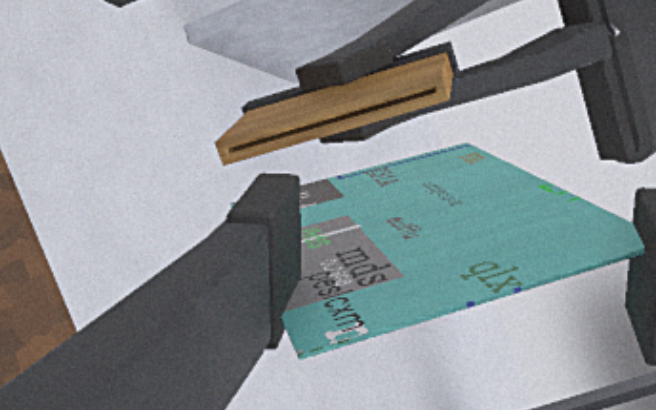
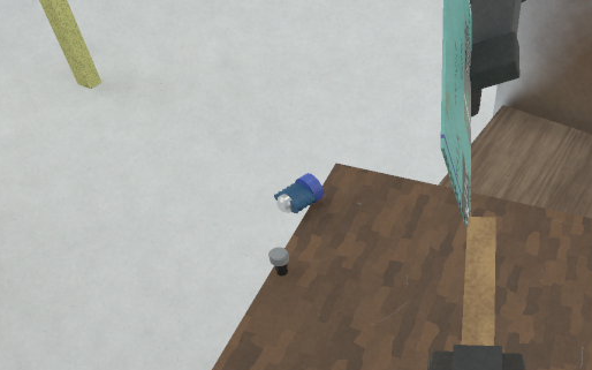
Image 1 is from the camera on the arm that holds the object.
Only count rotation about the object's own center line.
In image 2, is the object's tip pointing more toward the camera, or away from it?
Toward
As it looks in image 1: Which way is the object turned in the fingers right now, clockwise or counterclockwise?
Counterclockwise
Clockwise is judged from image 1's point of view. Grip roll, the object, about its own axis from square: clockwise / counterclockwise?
Counterclockwise
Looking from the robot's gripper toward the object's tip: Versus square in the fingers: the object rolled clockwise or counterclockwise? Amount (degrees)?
Counterclockwise, 13°
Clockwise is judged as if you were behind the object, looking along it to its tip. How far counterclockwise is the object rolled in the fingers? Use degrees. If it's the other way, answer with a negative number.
13
